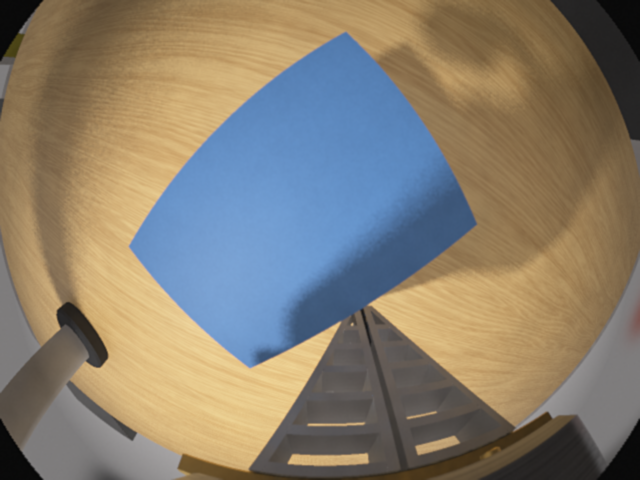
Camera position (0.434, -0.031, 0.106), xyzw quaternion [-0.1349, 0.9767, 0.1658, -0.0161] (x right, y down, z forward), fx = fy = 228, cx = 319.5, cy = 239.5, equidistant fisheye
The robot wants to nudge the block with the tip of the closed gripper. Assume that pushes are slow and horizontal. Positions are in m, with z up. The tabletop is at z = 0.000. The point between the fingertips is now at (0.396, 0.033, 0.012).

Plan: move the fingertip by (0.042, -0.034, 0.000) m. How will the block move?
It slides, and turns clockwise by about 40° (seen from above).

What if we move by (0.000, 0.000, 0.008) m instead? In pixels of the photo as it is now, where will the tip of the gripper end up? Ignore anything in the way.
(362, 321)

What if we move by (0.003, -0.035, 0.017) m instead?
(390, 265)

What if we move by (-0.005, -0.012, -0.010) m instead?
(373, 285)

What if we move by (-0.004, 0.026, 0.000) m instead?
(350, 346)
